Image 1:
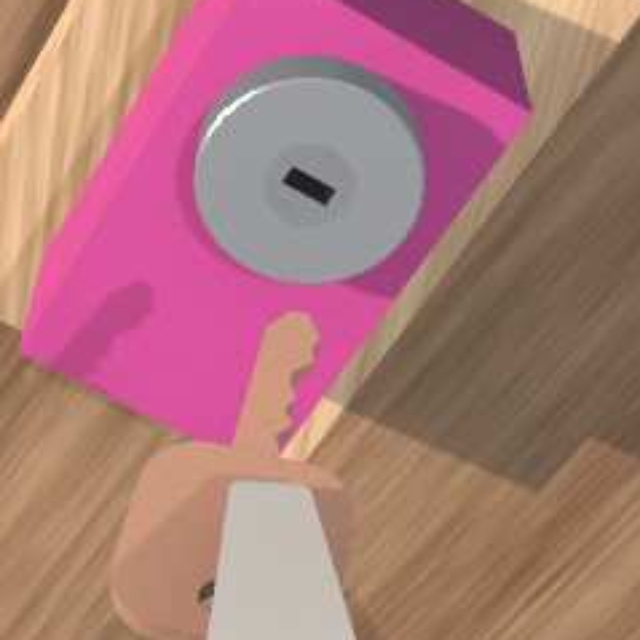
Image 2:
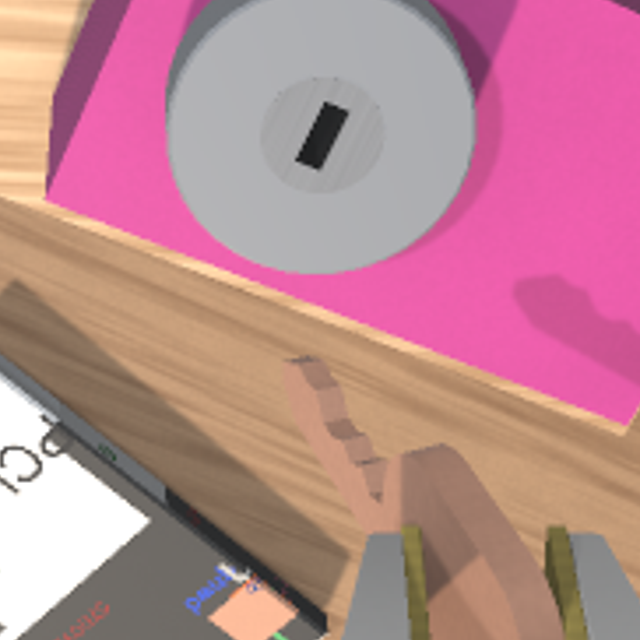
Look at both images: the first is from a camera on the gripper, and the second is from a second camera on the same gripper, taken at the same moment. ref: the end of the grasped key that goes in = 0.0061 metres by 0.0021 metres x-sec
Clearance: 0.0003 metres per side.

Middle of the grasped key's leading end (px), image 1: (299, 318)
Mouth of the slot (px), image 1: (309, 186)
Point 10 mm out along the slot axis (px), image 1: (308, 222)
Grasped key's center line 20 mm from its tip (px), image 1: (258, 461)
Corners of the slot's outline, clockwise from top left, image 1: (292, 165), (336, 190), (325, 206), (281, 182)
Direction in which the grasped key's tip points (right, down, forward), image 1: [0.23, -0.77, 0.59]
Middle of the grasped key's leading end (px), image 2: (294, 367)
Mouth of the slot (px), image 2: (322, 136)
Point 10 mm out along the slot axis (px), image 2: (330, 179)
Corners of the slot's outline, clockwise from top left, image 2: (324, 100), (350, 111), (320, 171), (294, 160)
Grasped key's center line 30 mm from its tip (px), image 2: (456, 618)
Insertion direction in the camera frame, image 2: [-0.07, -0.55, 0.83]
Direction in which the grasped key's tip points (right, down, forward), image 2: [-0.39, -0.64, 0.66]
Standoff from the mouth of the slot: 42.6 mm
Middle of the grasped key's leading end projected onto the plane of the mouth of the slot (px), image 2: (265, 151)
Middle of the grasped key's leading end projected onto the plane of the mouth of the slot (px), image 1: (302, 147)
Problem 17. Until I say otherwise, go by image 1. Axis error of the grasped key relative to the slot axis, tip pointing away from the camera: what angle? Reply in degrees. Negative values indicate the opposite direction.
-18
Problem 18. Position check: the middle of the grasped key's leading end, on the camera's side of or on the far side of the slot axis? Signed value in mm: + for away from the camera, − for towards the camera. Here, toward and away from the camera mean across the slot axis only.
-5.6
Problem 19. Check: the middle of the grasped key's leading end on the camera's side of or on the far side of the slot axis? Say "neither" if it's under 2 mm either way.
Camera's side
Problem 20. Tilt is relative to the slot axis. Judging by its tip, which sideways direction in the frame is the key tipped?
Right
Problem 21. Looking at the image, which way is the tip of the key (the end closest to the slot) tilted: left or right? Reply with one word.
right
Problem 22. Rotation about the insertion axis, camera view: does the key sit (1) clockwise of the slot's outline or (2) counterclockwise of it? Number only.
2
